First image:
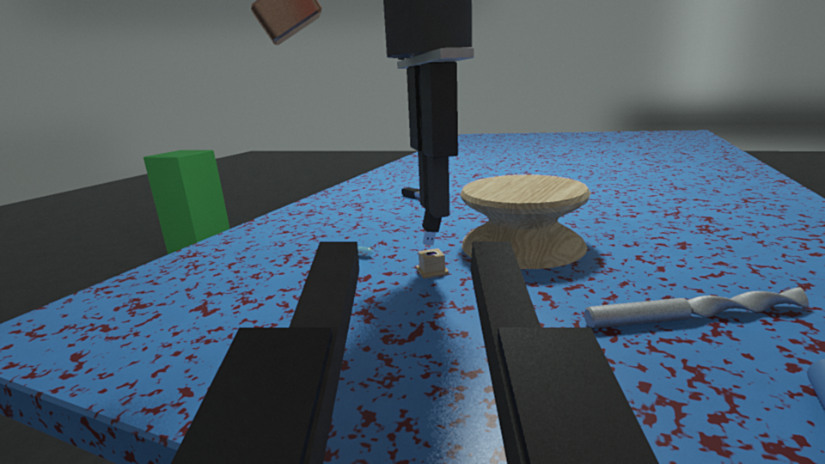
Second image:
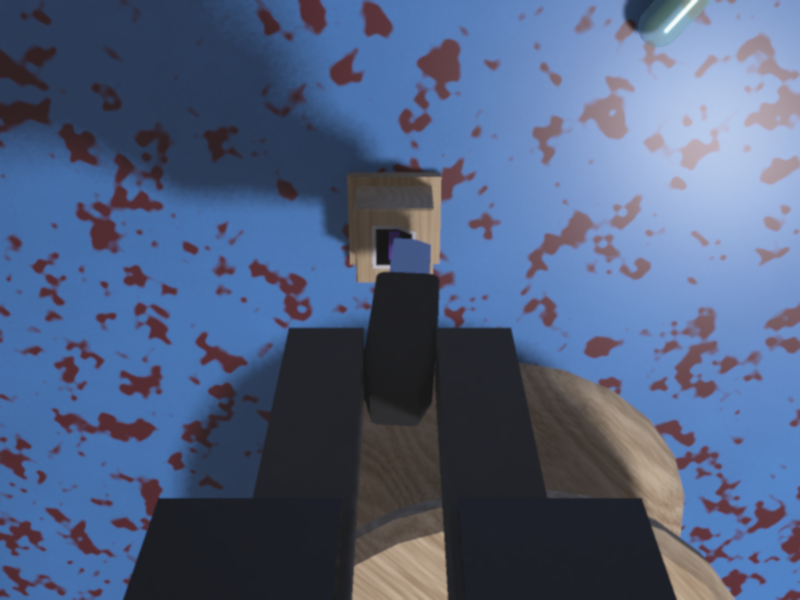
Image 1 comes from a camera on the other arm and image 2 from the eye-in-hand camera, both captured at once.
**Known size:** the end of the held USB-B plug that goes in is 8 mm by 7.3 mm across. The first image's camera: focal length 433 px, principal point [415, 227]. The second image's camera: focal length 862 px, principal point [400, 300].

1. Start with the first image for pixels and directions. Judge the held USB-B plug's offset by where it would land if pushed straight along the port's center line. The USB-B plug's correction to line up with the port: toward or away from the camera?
Toward
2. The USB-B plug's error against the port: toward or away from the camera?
Away
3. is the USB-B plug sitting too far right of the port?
no
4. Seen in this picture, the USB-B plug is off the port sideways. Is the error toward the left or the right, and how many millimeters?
Toward the left, 2.8 mm
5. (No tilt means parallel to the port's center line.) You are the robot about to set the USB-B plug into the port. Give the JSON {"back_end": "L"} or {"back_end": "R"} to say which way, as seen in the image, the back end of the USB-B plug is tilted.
{"back_end": "R"}
